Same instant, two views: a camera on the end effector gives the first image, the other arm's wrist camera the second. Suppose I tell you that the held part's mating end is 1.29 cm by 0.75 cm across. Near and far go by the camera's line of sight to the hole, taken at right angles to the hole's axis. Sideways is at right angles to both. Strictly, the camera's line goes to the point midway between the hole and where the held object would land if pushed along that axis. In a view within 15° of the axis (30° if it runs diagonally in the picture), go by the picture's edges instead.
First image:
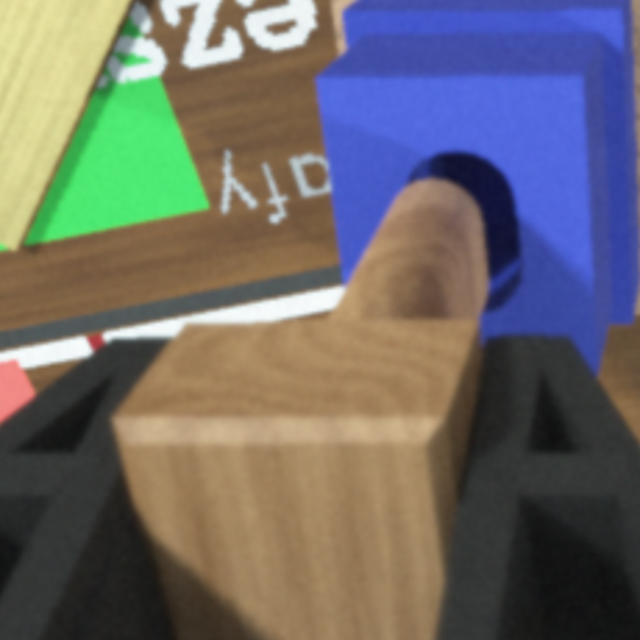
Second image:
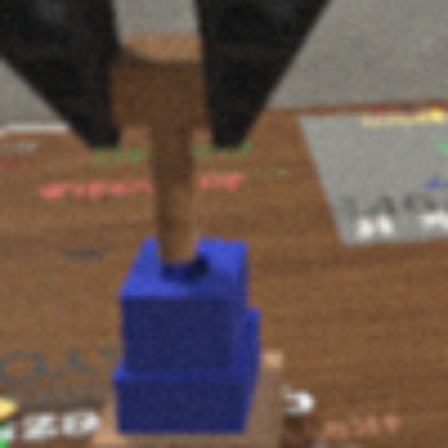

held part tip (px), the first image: x=440, y=252
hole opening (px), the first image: x=463, y=235
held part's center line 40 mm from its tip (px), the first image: x=316, y=526
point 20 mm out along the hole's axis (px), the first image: x=416, y=327
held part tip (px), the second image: x=178, y=248
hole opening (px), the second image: x=185, y=267
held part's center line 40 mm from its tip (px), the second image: x=166, y=64
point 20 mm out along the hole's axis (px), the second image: x=180, y=176
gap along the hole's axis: 4.2 mm
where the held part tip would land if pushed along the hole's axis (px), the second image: x=179, y=267
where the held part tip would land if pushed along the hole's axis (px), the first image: x=449, y=235

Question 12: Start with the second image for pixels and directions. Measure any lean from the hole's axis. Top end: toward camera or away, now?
toward

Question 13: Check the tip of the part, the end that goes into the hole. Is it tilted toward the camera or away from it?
Away from it

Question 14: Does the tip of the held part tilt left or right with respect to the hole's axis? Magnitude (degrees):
right, 1 degree

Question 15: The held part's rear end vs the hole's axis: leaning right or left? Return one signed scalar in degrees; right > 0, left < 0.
-1
